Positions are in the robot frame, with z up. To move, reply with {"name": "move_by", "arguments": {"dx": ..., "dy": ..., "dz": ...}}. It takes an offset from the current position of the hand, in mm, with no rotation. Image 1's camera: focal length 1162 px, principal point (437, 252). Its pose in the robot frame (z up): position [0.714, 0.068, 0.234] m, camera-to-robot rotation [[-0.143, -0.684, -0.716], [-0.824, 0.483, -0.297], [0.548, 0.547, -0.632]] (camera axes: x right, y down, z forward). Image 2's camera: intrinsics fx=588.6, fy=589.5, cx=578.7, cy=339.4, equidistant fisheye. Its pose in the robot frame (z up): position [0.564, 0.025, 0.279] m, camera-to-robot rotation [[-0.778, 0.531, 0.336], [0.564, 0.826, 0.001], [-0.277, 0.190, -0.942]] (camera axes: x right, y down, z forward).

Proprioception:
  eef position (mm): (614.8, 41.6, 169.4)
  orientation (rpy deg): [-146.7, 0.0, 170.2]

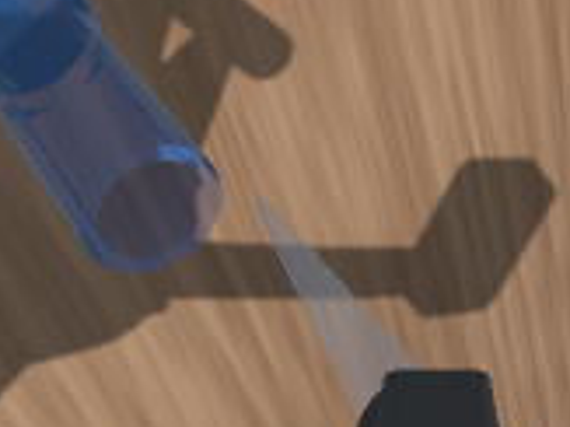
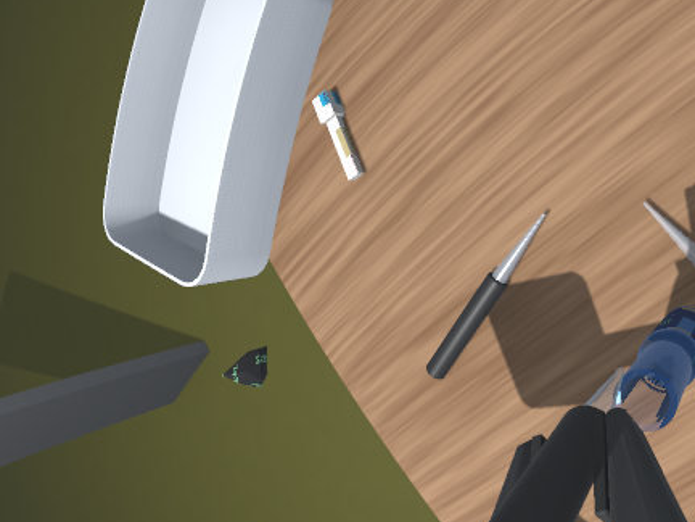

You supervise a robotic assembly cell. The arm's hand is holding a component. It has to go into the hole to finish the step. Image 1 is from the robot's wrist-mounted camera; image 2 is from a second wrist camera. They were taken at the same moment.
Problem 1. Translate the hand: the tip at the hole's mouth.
{"name": "move_by", "arguments": {"dx": 1.5, "dy": 11.9, "dz": -6.4}}
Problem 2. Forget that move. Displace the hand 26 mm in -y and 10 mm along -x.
{"name": "move_by", "arguments": {"dx": -10.0, "dy": -26.0, "dz": 0.0}}
